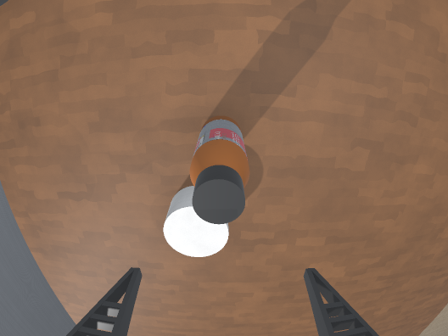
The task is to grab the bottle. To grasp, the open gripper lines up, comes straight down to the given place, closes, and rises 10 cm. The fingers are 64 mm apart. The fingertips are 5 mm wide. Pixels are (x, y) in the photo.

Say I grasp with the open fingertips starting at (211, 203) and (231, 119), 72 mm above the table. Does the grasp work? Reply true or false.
true
